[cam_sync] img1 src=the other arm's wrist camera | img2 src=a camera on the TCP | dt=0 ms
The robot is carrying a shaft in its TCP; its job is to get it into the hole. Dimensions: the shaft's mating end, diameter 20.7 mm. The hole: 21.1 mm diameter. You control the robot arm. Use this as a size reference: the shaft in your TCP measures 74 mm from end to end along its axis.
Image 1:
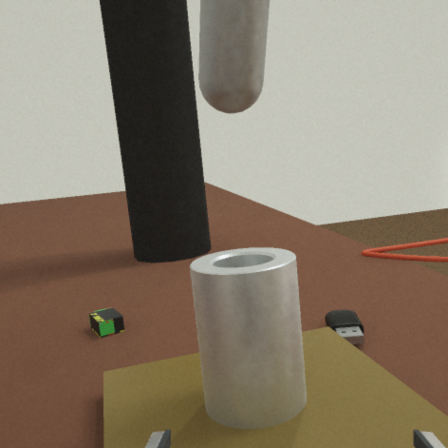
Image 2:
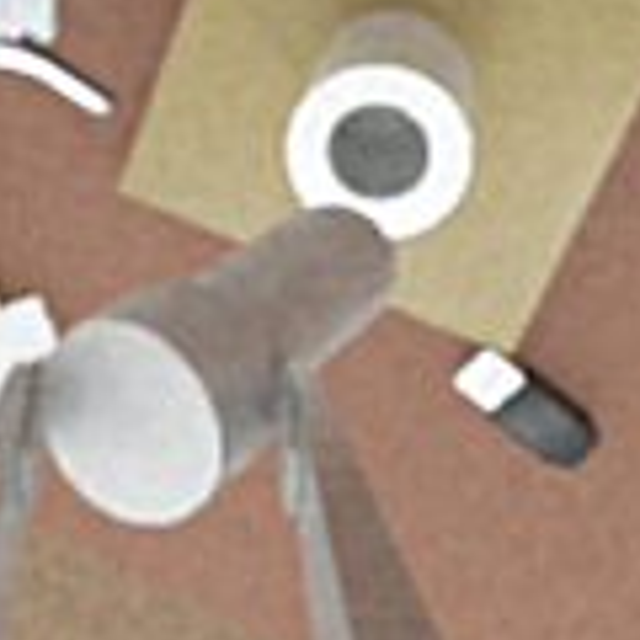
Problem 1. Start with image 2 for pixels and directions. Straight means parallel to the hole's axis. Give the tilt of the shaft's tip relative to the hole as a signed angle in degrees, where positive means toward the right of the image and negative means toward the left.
+18°
